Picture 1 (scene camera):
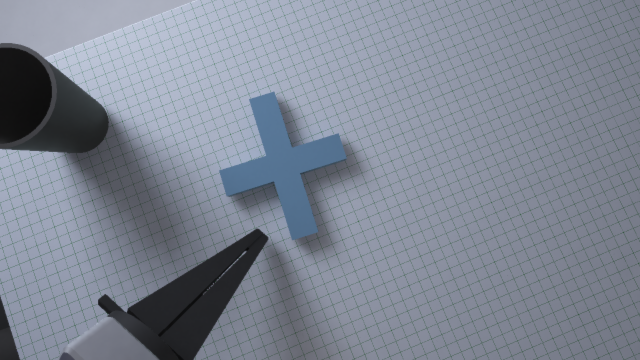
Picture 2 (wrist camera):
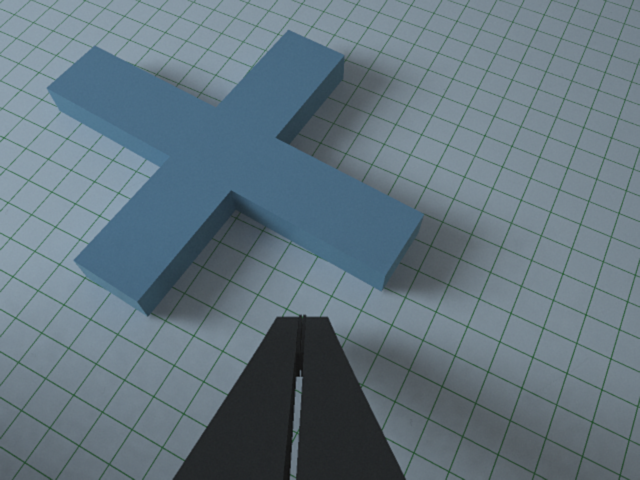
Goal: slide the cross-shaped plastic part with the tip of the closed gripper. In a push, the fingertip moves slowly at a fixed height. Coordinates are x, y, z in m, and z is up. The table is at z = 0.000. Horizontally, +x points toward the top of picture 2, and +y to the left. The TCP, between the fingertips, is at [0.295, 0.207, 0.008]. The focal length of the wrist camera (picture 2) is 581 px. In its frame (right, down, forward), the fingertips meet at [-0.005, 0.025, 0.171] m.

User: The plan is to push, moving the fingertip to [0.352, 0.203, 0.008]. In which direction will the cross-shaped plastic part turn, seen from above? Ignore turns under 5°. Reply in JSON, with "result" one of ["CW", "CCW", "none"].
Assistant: {"result": "CCW"}
